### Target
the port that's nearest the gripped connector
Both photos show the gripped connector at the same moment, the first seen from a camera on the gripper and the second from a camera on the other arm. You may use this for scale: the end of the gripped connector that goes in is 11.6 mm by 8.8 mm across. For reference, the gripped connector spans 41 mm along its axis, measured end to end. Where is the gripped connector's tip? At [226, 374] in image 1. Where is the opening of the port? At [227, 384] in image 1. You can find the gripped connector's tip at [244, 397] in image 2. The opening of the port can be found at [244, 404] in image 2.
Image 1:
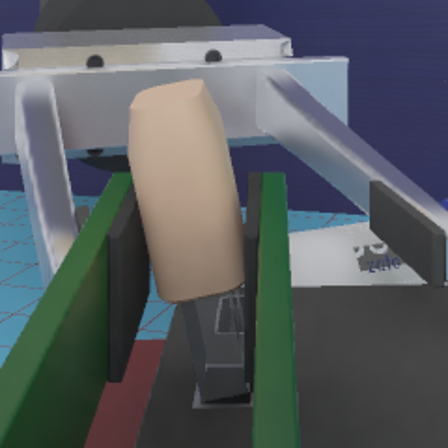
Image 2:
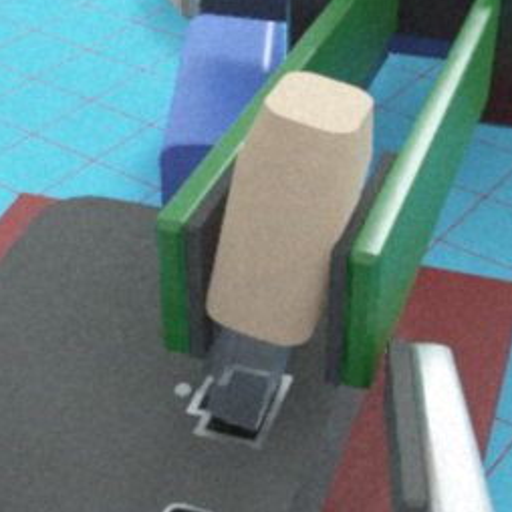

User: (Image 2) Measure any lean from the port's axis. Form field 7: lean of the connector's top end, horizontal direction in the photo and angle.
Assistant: Right, 12°

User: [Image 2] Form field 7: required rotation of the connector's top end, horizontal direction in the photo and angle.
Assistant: Left, 12°

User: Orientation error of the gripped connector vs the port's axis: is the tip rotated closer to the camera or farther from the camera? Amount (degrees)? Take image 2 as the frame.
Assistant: Closer, 3°

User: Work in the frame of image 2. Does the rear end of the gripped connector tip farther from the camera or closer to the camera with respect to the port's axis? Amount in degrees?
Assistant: Farther, 3°
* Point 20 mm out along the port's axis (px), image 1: [225, 241]
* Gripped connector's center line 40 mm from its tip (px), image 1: [169, 103]
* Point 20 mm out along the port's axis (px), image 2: [241, 281]
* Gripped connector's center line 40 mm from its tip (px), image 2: [316, 113]
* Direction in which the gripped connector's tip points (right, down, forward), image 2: [-0.20, 0.75, 0.63]
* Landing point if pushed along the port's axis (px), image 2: [244, 404]
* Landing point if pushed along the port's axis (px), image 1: [227, 384]

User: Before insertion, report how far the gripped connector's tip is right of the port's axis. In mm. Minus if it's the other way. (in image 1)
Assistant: -0.1

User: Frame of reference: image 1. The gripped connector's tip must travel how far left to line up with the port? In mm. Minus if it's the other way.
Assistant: -0.1

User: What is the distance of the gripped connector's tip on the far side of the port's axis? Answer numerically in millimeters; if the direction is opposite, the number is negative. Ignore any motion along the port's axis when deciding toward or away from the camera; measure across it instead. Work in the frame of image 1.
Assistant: 0.0
